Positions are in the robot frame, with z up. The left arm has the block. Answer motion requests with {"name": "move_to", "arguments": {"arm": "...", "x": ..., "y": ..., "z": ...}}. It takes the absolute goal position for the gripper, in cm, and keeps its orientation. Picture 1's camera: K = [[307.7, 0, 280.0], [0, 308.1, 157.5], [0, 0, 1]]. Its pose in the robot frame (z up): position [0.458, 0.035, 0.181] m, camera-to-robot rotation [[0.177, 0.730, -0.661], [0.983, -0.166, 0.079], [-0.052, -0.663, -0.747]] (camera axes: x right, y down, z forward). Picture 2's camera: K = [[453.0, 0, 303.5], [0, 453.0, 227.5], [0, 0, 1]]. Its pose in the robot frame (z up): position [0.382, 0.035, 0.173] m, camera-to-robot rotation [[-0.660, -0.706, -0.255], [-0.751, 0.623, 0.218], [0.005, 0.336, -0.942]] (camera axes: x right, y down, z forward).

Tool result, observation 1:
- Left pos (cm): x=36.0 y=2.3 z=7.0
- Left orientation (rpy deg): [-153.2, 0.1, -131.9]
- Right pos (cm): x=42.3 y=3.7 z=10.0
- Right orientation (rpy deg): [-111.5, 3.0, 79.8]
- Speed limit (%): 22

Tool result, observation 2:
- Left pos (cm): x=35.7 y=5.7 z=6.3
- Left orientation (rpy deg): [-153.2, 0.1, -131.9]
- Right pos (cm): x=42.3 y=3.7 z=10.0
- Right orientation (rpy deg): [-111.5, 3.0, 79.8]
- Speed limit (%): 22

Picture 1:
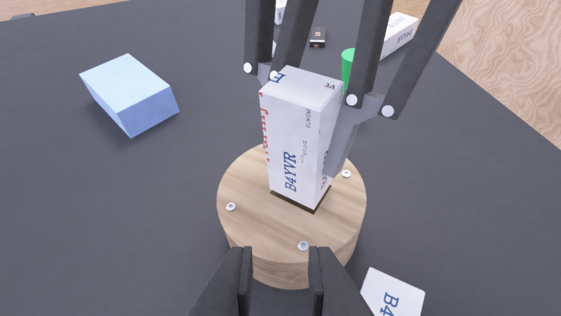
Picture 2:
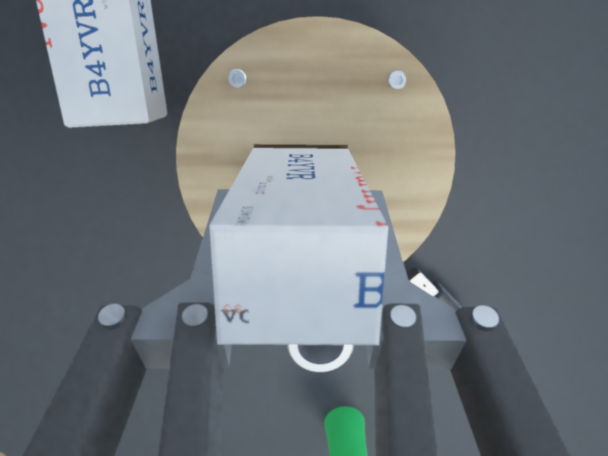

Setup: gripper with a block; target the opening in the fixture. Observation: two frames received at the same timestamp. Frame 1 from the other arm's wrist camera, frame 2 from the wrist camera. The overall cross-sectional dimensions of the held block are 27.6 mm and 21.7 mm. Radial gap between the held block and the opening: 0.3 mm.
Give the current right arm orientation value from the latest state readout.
[-111.5, 3.0, 79.8]
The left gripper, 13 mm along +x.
{"name": "move_to", "arguments": {"arm": "left", "x": 37.0, "y": 5.7, "z": 6.3}}
